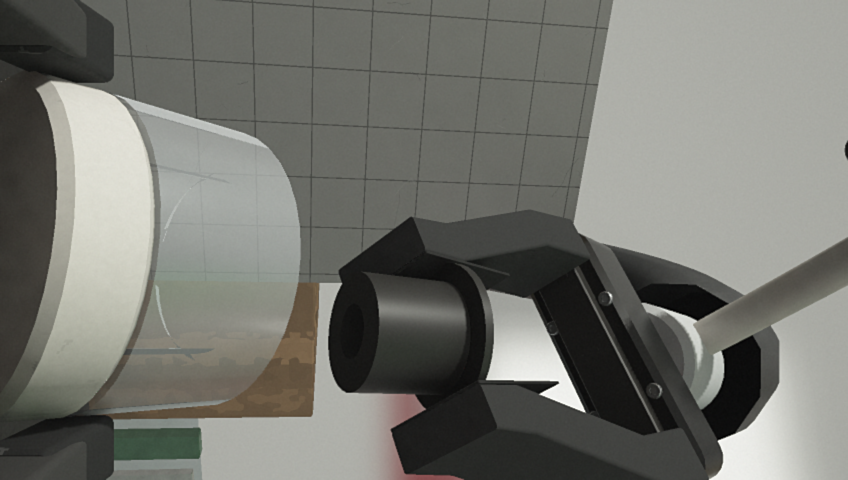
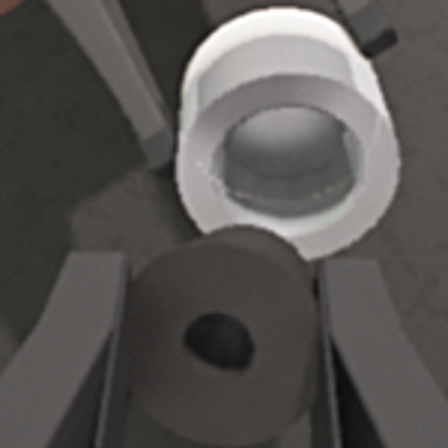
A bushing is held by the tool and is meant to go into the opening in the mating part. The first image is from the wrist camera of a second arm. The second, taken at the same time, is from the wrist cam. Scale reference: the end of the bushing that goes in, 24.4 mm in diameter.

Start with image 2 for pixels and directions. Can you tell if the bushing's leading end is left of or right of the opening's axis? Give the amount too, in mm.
10.0 mm left

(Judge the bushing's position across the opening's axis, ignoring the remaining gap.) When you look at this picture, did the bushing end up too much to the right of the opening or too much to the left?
left

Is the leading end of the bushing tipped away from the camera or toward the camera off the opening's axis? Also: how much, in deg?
18.6 degrees away

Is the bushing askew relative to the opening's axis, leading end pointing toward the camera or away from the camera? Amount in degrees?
18.6 degrees away

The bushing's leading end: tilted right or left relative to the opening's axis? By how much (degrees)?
10.1 degrees right

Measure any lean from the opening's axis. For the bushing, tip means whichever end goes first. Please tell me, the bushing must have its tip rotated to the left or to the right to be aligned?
To the left.

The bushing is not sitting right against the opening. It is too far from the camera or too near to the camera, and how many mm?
Too far from the camera, by 2.8 mm.

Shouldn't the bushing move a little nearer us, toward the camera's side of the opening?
Yes
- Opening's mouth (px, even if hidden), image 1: (209, 265)
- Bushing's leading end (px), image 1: (351, 331)
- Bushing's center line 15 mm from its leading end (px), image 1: (415, 335)
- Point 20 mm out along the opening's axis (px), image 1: (301, 275)
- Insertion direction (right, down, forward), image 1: [-0.62, -0.12, -0.77]
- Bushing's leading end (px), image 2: (245, 290)
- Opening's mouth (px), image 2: (288, 173)
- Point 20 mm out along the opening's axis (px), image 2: (296, 230)
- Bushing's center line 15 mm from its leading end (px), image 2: (229, 324)
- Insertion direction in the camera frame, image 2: [-0.02, -0.51, 0.86]
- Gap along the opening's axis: 32.8 mm
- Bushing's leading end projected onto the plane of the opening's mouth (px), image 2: (241, 188)
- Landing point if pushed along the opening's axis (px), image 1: (209, 328)

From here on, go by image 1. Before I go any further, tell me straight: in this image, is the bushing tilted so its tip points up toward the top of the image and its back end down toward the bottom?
Yes

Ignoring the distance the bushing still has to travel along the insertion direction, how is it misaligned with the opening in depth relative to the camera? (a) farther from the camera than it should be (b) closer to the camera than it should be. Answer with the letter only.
b

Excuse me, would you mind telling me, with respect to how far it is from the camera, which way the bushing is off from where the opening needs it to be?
Too near the camera

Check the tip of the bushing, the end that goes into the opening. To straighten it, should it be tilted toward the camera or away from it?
Toward the camera
